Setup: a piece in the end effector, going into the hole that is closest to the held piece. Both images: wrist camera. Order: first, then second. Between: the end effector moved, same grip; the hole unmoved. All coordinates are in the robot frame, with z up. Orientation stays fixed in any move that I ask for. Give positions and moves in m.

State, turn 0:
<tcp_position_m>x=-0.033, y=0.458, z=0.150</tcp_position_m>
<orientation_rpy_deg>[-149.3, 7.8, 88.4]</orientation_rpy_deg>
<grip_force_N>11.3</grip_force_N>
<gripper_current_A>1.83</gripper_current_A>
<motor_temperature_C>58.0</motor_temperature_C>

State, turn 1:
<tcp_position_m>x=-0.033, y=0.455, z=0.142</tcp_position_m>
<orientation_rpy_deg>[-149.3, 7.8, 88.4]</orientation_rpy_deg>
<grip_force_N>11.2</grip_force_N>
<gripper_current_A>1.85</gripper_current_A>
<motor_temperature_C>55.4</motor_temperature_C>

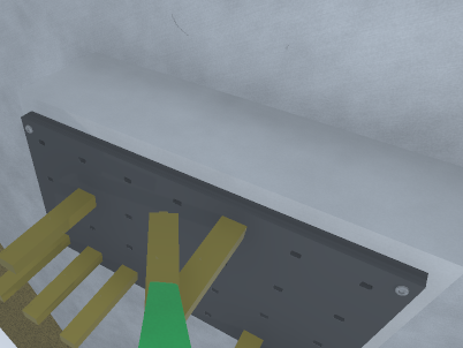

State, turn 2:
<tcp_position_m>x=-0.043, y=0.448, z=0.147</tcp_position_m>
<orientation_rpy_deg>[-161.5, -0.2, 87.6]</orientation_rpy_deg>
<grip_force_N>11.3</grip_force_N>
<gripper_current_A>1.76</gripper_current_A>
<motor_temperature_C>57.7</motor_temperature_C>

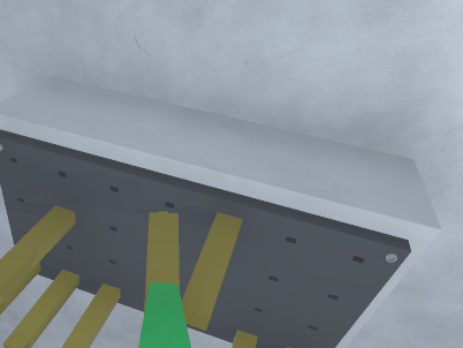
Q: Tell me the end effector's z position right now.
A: 0.147 m
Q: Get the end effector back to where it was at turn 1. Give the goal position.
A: x=-0.033, y=0.455, z=0.142
